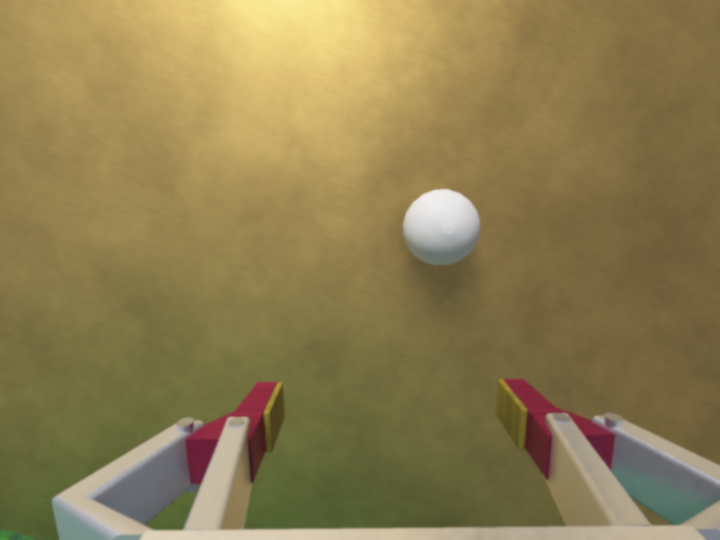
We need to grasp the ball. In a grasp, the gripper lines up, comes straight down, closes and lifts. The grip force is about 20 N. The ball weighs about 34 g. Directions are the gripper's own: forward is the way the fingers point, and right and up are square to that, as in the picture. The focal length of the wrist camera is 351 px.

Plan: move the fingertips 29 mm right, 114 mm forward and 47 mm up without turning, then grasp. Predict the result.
It's held firmly, and lifts cleanly.

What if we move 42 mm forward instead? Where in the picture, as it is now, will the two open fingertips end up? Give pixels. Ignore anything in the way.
(301, 353) and (463, 351)

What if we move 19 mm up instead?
(281, 352) and (499, 350)

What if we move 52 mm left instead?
(149, 401) and (361, 398)

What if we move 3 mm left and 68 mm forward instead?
(305, 334) and (446, 332)
